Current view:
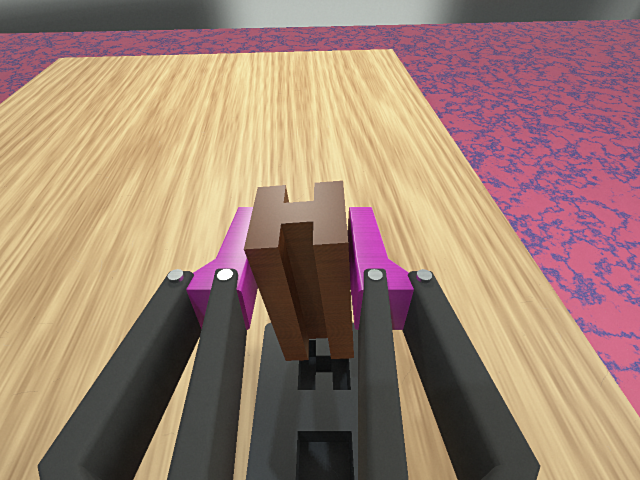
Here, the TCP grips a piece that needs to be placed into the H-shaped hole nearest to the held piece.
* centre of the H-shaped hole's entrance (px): (324,363)
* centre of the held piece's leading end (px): (319,328)
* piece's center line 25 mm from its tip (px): (314,301)
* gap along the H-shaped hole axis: 60.0 mm
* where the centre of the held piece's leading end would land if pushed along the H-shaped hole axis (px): (319,373)

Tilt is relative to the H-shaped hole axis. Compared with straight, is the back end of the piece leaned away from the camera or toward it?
Away from the camera

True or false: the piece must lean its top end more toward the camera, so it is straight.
True

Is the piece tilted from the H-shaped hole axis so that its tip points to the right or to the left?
right

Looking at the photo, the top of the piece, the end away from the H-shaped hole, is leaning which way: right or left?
left

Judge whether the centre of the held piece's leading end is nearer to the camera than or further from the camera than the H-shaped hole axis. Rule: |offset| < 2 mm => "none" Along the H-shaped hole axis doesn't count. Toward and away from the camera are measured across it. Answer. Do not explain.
nearer

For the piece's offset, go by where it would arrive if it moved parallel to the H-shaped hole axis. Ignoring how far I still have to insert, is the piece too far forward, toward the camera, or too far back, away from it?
It's too far forward.

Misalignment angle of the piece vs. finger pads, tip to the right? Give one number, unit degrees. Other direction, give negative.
5
